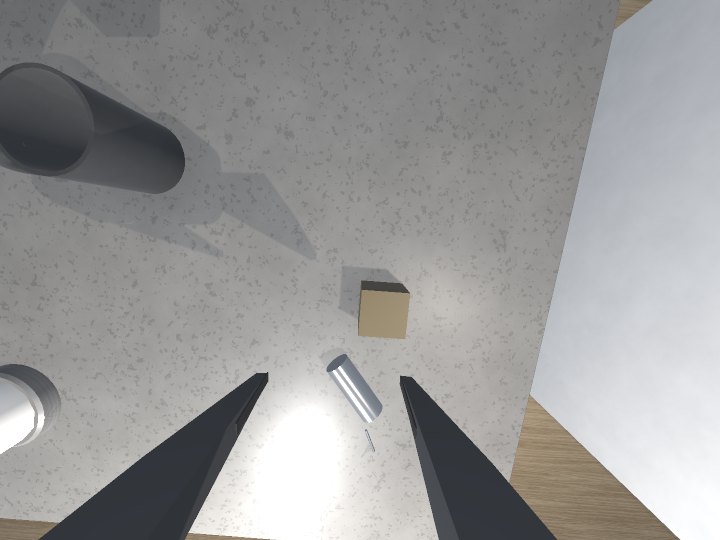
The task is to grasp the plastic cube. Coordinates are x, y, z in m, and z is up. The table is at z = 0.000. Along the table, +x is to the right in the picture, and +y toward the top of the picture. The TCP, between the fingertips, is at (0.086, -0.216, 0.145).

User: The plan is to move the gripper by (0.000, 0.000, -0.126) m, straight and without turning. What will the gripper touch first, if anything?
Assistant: The plastic cube
